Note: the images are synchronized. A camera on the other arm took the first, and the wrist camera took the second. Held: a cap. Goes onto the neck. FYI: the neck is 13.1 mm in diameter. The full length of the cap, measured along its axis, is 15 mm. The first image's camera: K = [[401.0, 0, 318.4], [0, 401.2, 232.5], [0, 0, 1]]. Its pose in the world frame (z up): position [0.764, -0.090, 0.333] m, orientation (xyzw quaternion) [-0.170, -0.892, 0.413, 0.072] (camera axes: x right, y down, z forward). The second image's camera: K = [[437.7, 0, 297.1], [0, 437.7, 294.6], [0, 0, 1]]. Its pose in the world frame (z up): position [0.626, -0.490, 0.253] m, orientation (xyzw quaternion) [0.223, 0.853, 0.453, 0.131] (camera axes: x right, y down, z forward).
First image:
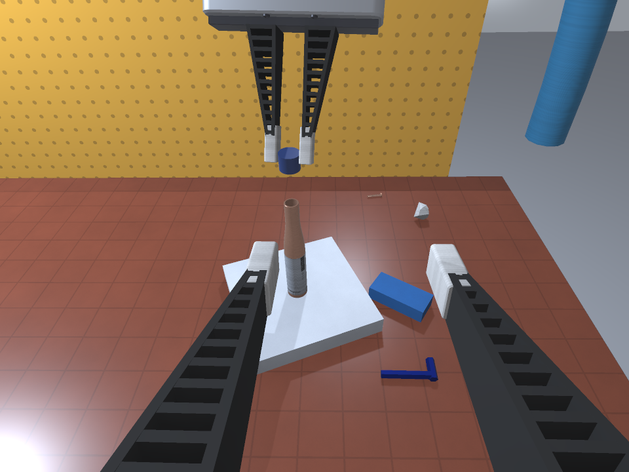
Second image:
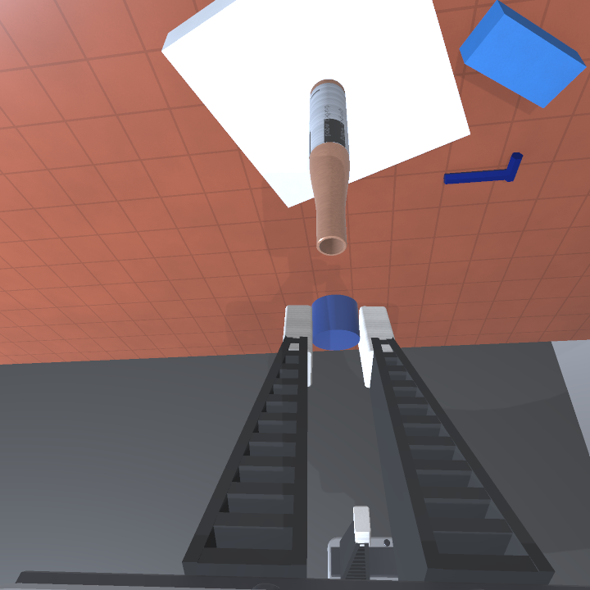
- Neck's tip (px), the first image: [291, 202]
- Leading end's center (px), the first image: [290, 168]
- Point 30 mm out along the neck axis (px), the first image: [289, 172]
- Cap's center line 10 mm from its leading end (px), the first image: [289, 158]
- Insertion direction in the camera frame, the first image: [0.01, 0.76, 0.65]
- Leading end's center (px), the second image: [334, 305]
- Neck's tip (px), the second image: [331, 246]
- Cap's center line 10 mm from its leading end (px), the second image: [335, 329]
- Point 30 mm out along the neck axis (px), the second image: [333, 305]
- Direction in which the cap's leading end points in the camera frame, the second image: [0.01, -0.86, 0.52]
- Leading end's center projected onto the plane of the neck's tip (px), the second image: [332, 242]
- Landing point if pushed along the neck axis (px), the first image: [292, 200]
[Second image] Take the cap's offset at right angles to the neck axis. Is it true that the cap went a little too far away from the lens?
No
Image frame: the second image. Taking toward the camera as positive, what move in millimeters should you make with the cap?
-2.6 mm
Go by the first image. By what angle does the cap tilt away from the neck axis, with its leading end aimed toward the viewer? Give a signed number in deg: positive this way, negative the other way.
-3
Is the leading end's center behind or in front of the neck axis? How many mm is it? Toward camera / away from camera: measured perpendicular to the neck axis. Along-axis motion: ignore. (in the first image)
Behind, 2.5 mm
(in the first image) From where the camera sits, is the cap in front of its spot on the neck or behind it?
behind
